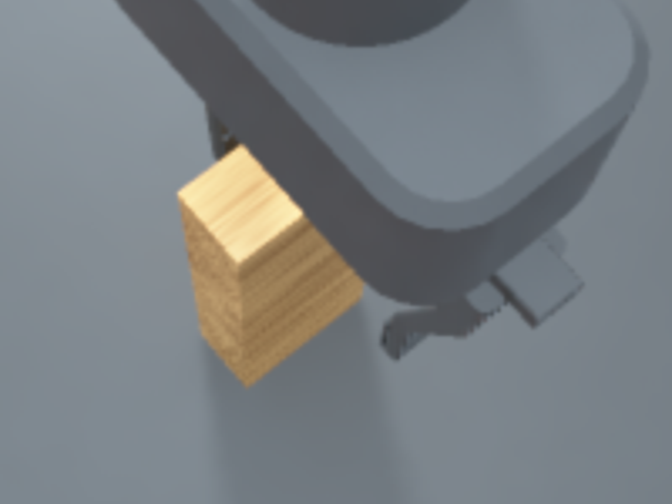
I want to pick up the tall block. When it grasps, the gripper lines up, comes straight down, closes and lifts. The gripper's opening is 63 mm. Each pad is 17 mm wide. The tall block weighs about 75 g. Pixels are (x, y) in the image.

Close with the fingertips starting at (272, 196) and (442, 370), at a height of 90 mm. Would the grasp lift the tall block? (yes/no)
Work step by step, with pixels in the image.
Way in: a finger hits the tall block at (242, 176).
Answer: no
